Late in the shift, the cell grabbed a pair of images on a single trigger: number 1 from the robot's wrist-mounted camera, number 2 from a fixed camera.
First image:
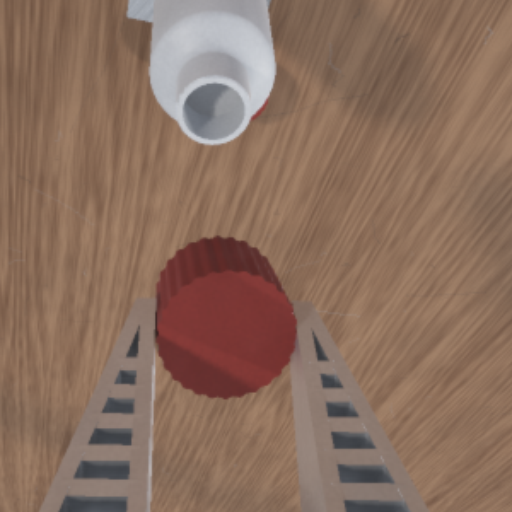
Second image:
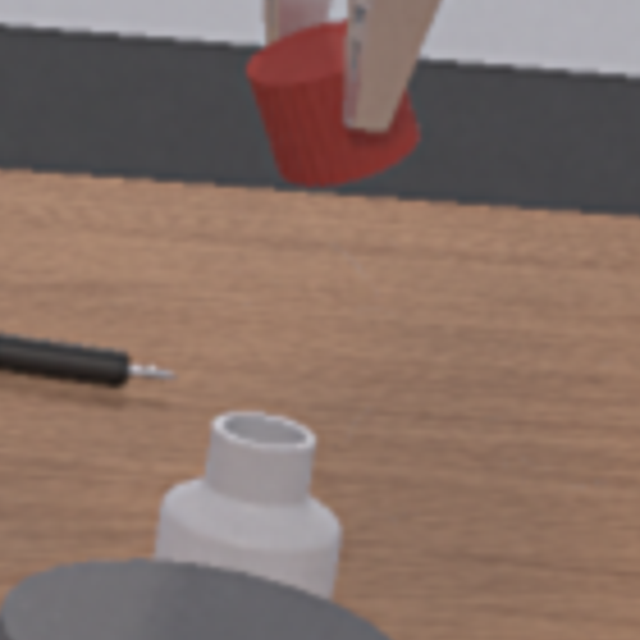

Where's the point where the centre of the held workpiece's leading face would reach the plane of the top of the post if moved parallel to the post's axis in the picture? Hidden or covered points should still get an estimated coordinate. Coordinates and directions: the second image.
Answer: [306, 430]

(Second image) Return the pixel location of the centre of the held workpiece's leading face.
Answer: [348, 152]

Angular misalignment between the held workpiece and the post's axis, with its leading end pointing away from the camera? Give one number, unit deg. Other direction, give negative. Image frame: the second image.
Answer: +11.2

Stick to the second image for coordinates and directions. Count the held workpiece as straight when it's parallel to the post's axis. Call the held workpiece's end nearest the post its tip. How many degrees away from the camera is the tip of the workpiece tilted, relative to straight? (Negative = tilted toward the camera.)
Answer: 11.2°

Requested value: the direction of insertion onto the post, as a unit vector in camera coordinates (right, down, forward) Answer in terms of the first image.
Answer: [0.00, -0.82, 0.58]

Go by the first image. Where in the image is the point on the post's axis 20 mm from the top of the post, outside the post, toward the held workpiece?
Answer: [215, 168]

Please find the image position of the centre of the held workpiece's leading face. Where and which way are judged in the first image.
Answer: [217, 296]

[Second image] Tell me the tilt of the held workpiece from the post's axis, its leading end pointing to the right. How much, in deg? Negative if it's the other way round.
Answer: +23.8

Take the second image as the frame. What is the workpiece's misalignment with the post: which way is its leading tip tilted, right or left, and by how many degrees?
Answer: Right, 23.8 degrees

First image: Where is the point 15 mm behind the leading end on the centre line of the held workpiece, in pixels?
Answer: [225, 328]

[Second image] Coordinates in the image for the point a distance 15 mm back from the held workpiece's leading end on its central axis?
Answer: [323, 71]

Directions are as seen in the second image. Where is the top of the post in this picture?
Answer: [264, 430]

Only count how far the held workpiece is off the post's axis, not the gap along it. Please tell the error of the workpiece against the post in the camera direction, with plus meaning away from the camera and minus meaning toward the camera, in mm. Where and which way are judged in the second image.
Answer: +3.9 mm

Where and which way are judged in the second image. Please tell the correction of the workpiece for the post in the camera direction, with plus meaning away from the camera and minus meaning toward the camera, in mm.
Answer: -3.9 mm

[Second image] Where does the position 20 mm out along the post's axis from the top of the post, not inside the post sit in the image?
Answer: [281, 316]

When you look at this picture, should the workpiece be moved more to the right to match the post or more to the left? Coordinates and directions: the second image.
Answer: left

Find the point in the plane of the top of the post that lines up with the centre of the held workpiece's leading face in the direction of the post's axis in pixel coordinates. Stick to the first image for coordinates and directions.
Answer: [212, 142]

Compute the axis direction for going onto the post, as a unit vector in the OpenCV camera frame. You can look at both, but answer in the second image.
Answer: [-0.11, 0.97, 0.20]

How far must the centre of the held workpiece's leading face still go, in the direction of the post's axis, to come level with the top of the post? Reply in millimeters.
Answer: 48.6 mm

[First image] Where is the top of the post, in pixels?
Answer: [213, 112]
